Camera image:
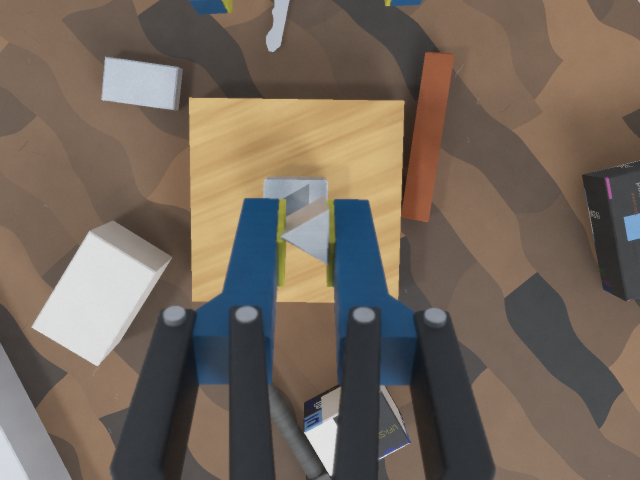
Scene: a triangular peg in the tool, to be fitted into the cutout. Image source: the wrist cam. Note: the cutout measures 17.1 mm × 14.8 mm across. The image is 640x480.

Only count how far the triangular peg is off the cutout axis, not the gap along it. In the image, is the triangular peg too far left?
No
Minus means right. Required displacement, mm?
5.4 mm
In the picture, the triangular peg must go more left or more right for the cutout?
More left
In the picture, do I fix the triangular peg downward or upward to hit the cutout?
Fix it downward in the picture.
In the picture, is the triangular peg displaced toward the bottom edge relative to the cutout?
No
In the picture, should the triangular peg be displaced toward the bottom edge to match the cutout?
Yes
